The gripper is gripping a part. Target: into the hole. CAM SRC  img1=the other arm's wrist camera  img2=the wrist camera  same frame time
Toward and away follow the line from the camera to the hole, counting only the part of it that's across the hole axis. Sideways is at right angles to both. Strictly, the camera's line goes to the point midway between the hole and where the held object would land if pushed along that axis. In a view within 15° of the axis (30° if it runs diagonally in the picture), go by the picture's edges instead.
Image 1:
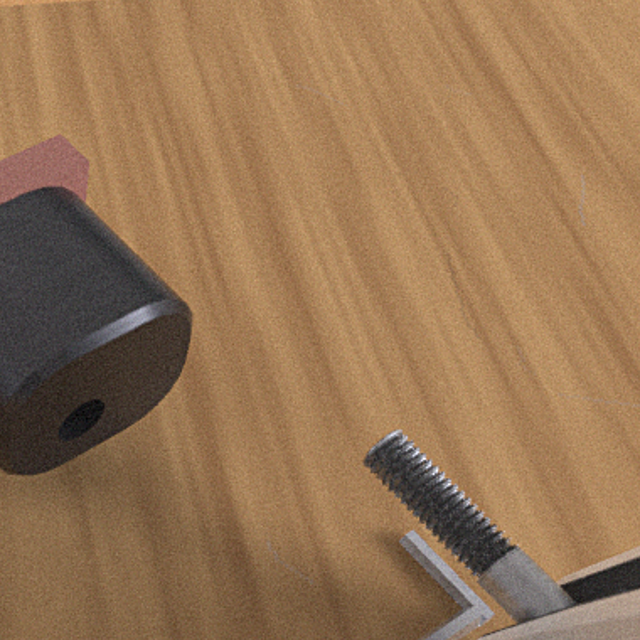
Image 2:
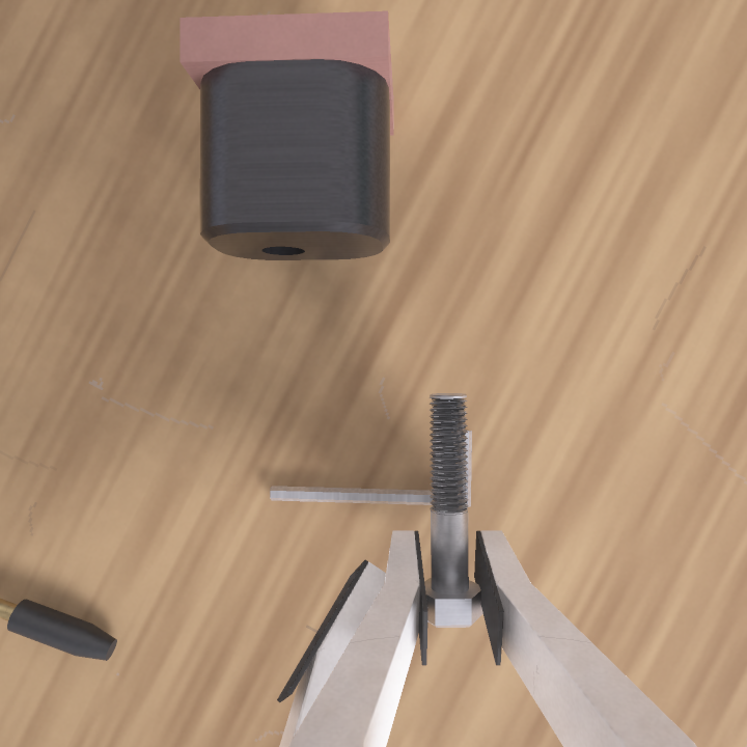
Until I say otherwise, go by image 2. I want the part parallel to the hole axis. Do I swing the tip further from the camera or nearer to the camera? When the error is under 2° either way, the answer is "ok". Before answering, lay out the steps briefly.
If it were straight, the part would be seen about 91° from end-on
It's seen about 94° from end-on
Its back end leans 94 - 91 = 3° further from the camera, so its tip points nearer to the camera
=> further
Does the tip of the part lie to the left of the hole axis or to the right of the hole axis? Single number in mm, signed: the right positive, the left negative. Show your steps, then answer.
Tip at (448, 394), hole at (283, 251)
Gap along the axis ≈ 30.3 mm
Pushed straight in, it lands at (447, 246)
Its miss has a component of 164.0 px to the right
Scale that way ≈ 4.8 px/mm
Offset = 164.0 / 4.8 = 34.2 mm
=> 34.2
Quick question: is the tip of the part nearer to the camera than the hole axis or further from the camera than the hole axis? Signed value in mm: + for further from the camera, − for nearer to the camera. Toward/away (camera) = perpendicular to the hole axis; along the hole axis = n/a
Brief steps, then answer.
Image 2: tip at (448, 394), hole at (283, 251)
Image 1: tip at (380, 446), hole at (81, 420)
Let g be the gap along the axis, d the offset away from image 2's camera, and s the offset to the right in image 2
s ≈ 34.2 mm
In image 2 it looks 28.0 mm out along the axis: 0.98 g + 0.2 d - 0.02 s = 28.0
In image 1 it looks 32.1 mm across the axis (right is positive): -0.49 d + 0.87 s = 32.1
Solving: g = 30.2 mm, d = -4.8 mm
=> -4.8
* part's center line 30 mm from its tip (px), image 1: (532, 599)
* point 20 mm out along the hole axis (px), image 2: (283, 345)
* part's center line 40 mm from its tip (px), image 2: (449, 587)
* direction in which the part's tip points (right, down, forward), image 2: [-0.01, -1.00, -0.04]
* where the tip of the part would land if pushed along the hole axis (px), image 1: (249, 320)
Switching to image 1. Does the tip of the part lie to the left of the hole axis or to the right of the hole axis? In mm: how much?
right, 30.7 mm
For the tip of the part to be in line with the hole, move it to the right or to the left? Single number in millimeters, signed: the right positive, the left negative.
-30.7
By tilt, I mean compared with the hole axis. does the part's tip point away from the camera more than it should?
no
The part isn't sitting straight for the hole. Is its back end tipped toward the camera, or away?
Away
